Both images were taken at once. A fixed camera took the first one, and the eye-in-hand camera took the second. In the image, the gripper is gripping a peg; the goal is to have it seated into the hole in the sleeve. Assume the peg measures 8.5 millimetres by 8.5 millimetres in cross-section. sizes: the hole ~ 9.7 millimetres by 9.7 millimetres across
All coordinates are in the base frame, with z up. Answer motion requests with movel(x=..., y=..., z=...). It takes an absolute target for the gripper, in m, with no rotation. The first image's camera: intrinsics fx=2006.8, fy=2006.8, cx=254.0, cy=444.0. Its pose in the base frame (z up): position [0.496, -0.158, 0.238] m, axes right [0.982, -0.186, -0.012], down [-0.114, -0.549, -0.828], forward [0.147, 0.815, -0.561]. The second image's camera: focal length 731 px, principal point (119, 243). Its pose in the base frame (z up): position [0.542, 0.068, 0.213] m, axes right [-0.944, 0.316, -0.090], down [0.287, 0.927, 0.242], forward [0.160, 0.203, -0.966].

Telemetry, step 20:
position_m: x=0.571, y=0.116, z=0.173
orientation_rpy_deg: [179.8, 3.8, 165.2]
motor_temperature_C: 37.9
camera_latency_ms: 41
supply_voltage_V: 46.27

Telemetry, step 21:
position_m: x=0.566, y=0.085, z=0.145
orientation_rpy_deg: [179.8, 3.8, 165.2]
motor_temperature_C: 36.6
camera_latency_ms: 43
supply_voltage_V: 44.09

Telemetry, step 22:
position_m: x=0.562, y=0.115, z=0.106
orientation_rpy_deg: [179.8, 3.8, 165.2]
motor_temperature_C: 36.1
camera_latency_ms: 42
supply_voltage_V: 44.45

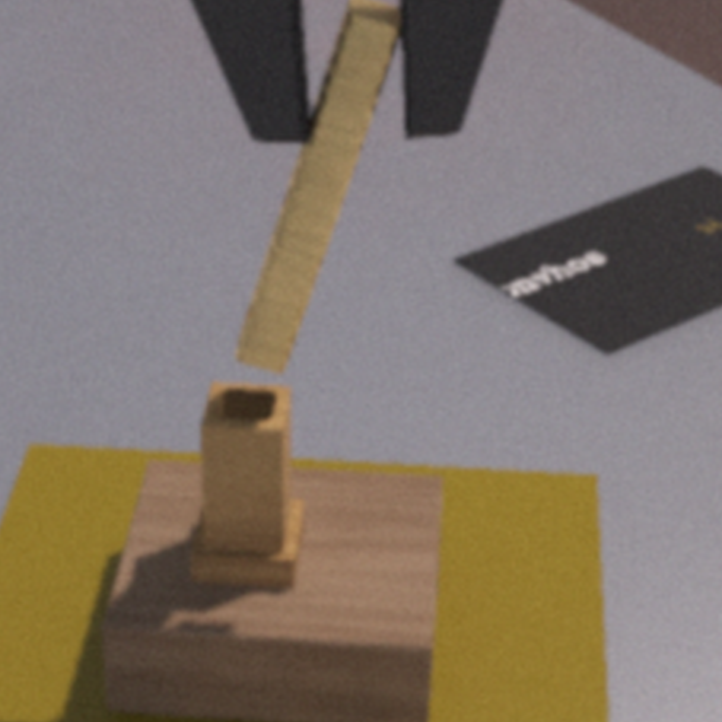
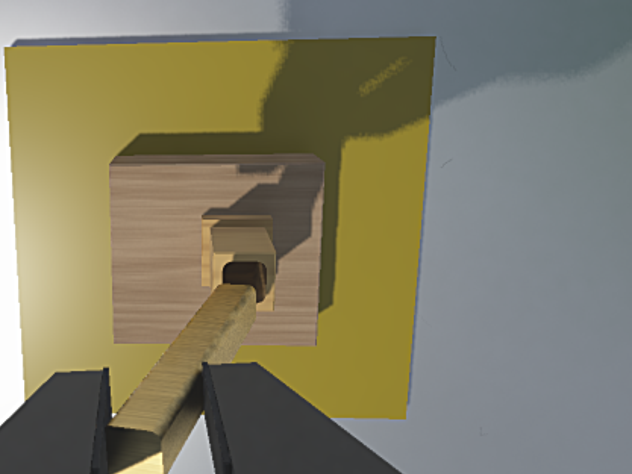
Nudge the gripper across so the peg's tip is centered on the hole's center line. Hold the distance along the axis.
movel(x=0.559, y=0.114, z=0.106)

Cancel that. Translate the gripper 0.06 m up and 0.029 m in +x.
movel(x=0.591, y=0.115, z=0.166)
